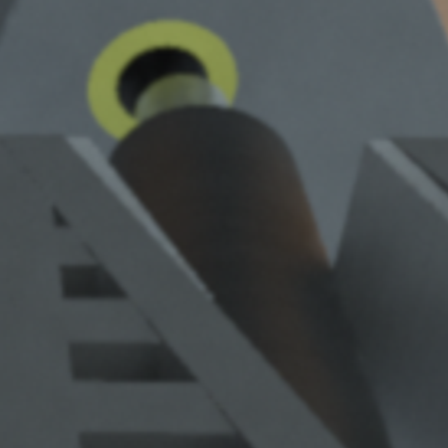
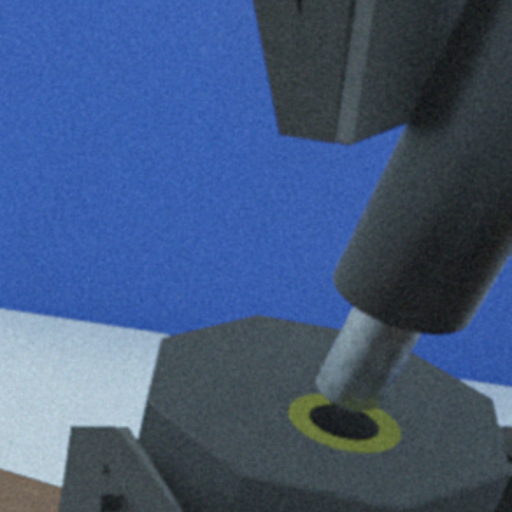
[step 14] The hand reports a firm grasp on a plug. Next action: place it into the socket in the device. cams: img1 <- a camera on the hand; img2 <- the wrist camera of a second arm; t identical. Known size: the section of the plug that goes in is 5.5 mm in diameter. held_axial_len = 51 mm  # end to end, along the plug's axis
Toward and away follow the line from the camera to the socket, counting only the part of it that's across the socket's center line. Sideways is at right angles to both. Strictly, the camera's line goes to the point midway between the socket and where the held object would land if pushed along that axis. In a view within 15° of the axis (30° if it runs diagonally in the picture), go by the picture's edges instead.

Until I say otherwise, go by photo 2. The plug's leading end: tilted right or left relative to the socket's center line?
Left

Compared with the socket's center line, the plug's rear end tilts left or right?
Right

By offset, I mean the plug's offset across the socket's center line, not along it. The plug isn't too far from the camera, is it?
Yes, it is.

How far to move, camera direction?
1.1 mm toward the camera.

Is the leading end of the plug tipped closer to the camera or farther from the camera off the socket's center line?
Farther

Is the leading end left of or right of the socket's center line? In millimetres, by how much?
0.5 mm left

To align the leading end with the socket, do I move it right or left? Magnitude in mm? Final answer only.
0.5 mm right

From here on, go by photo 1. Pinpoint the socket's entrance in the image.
(161, 84)

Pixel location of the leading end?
(181, 109)

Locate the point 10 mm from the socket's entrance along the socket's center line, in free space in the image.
(203, 155)

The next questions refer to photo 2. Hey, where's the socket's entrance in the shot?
(343, 422)

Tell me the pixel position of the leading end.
(345, 397)

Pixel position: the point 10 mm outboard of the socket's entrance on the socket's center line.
(377, 323)

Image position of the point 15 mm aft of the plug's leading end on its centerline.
(423, 253)

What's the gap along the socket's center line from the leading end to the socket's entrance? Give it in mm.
1.8 mm

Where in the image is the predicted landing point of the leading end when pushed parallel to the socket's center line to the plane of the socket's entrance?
(339, 414)

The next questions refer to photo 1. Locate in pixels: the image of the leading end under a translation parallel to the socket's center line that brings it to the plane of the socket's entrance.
(173, 97)

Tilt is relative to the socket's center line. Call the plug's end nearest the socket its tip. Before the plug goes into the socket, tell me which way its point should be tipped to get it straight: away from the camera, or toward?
Toward

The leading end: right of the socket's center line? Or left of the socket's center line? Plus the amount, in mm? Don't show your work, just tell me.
0.2 mm right
